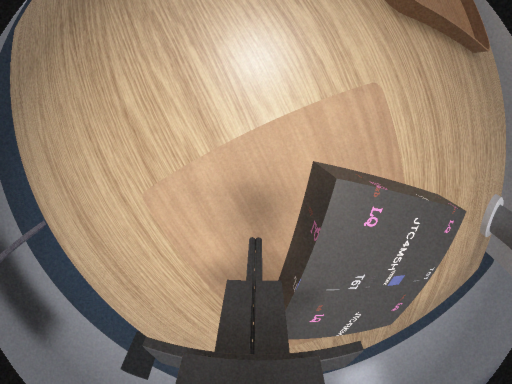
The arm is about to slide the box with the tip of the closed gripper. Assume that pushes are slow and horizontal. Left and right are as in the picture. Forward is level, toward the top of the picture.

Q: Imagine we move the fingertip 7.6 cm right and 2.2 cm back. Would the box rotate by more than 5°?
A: No.

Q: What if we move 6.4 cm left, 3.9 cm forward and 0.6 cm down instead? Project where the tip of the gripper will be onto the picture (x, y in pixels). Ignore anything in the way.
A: [177, 196]

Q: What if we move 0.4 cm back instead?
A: [255, 246]

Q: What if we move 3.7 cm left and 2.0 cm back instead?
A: [215, 259]

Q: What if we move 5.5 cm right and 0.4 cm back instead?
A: [318, 244]

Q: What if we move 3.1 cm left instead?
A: [218, 242]

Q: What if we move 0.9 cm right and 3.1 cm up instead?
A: [267, 268]
